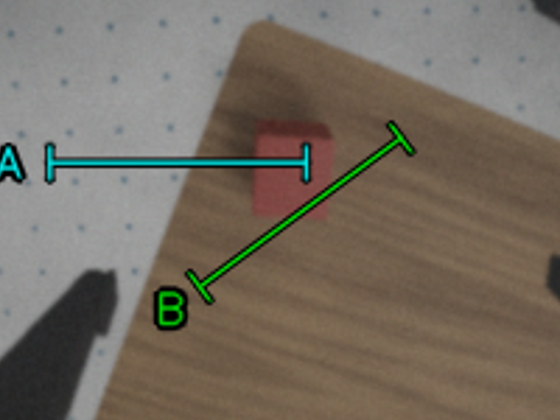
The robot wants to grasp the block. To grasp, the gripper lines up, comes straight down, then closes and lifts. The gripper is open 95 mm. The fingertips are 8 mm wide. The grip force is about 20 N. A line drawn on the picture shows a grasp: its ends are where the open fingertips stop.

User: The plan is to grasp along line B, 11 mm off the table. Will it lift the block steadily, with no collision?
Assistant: No.
